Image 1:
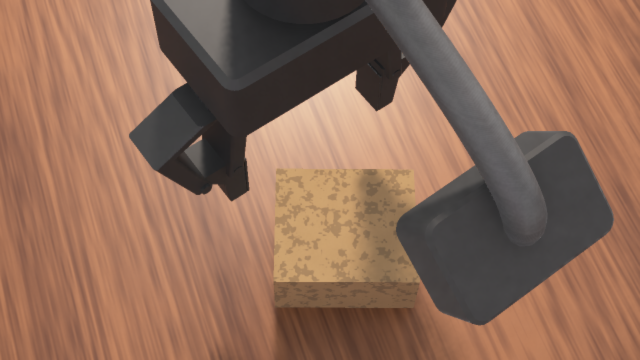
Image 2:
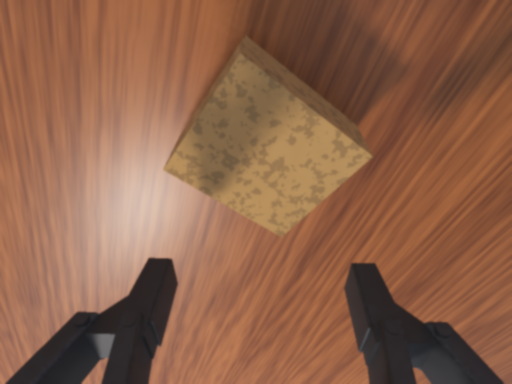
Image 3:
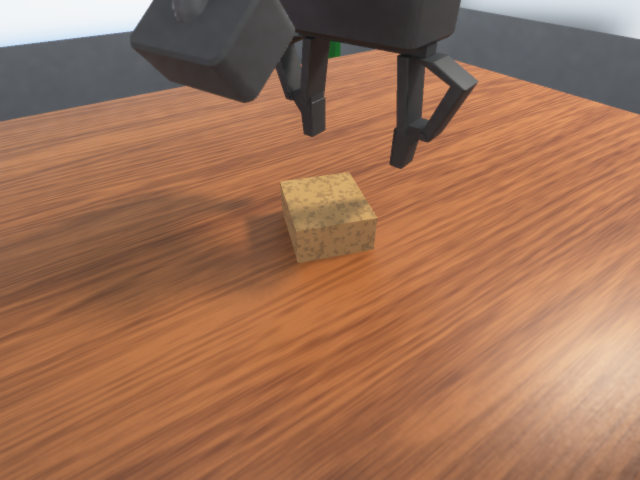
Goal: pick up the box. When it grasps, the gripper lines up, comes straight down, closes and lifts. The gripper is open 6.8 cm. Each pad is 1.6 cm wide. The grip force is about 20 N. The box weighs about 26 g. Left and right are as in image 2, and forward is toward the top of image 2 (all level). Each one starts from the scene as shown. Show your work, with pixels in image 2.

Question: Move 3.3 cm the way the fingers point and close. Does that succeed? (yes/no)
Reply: Open fingertips: (191, 216) and (333, 219)
Their height above the table: 2.5 cm
Way in: clear.
The fingers overlap it by 0.4 cm from their tips.
They meet a corner or a slope.
That's too steep for friction to hold.
Answer: no

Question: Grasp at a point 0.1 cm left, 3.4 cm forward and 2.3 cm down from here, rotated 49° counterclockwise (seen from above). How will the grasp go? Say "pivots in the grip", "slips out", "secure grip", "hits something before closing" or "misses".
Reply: Open fingertips: (208, 218) and (327, 107)
Their height above the table: 3.5 cm
Way in: clear.
Between the pads: nothing. They close 0.6 cm short of it.
Answer: misses

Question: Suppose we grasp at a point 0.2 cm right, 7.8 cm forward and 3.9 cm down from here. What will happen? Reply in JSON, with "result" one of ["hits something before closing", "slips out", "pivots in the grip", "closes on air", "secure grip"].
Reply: Open fingertips: (172, 34) and (370, 36)
Their height above the table: 1.8 cm
Way in: clear.
The fingers overlap it by 1.1 cm from their tips.
They meet a corner or a slope.
That's too steep for friction to hold.
Answer: {"result": "slips out"}

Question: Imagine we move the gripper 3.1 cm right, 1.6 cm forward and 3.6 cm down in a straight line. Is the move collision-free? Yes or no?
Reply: Path of the gripper's tip: (260, 273) to (330, 188)
Height above the table: 5.8 cm to 2.2 cm
After 4.1 cm, a finger hits the box at (241, 213).
Answer: No

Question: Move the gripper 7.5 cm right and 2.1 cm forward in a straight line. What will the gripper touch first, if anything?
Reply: Path of the gripper's tip: (260, 273) to (475, 240)
Height above the table: 5.8 cm to 5.8 cm
Nothing is in the way.
Answer: Nothing

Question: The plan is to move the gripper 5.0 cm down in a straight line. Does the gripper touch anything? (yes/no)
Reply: Path of the gripper's tip: (260, 273) to (262, 196)
Height above the table: 5.8 cm to 0.8 cm
Nothing is in the way.
Answer: no

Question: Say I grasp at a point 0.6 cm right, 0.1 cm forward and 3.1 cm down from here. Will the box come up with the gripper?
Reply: Open fingertips: (202, 218) and (346, 221)
Their height above the table: 2.7 cm
Way in: clear.
The fingers overlap it by 0.2 cm from their tips.
They only catch its edge, so the first finger pushes it aside.
Answer: No.

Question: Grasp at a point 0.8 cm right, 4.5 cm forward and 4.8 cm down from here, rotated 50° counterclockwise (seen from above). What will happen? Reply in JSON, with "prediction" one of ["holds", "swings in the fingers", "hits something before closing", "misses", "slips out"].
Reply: Open fingertips: (233, 167) and (343, 53)
Their height above the table: 1.0 cm
Way in: a finger hits the box at (242, 200).
Answer: {"prediction": "hits something before closing"}
